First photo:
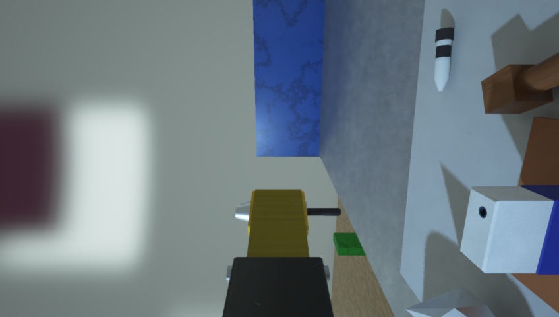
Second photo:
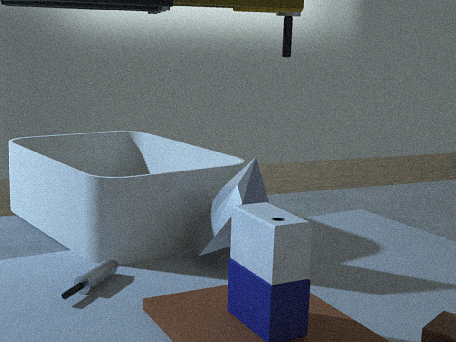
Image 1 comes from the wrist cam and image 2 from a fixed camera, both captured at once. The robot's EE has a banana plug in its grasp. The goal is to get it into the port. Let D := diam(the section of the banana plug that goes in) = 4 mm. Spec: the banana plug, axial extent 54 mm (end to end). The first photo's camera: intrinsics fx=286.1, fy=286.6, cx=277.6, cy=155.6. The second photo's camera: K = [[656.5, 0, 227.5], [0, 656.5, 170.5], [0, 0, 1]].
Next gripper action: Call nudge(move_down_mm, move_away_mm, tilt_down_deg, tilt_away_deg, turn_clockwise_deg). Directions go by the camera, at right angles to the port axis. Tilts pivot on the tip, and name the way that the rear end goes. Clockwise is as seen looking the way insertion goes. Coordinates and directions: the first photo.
nudge(0.1, -0.1, 0, 0, 0)
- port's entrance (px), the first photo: (482,212)
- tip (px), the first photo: (340,211)
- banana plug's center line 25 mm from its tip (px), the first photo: (292,211)
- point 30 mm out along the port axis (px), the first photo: (425,212)
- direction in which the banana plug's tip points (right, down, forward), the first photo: [1.00, 0.00, 0.00]
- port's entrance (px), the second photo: (278,219)
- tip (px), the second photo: (286,57)
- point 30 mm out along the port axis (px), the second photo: (281,156)
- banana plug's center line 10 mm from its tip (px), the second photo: (287,34)
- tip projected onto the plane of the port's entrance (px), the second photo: (278,219)
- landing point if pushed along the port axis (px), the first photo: (482,211)
